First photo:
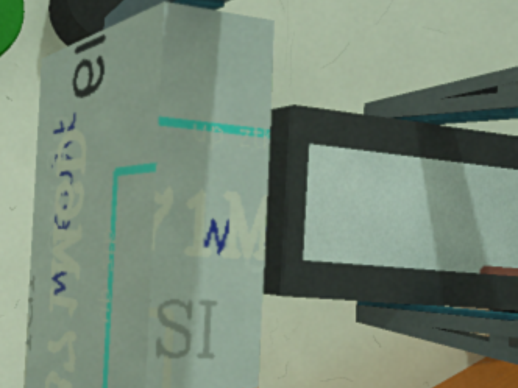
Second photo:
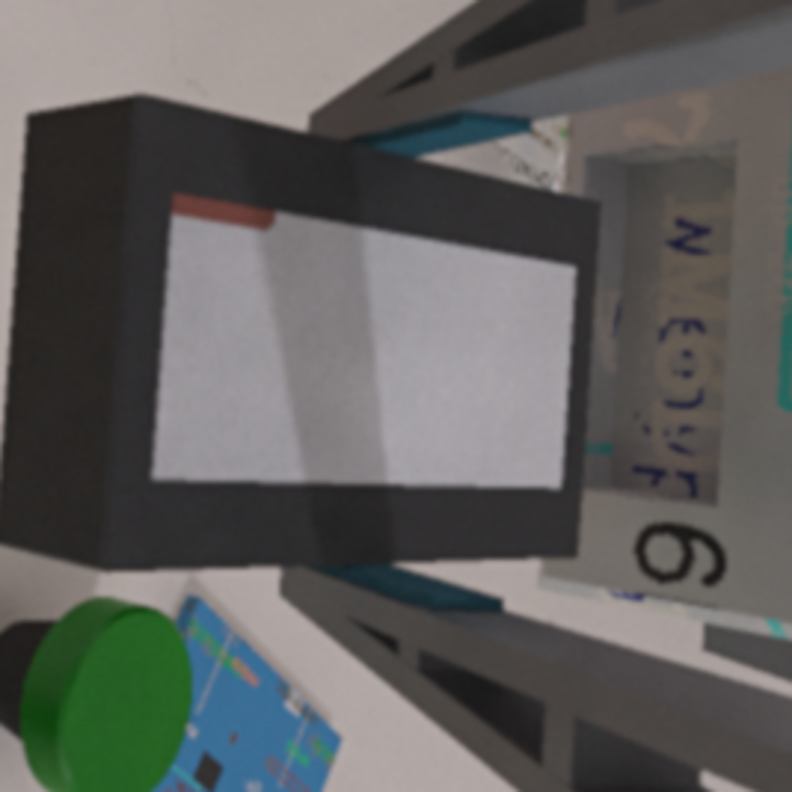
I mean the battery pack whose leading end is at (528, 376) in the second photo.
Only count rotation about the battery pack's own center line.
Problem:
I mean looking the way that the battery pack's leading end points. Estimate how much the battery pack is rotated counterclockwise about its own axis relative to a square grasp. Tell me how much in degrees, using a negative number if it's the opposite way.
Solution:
0
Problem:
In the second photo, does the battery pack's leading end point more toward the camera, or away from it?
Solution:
Away
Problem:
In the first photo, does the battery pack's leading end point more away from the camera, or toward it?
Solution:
Toward
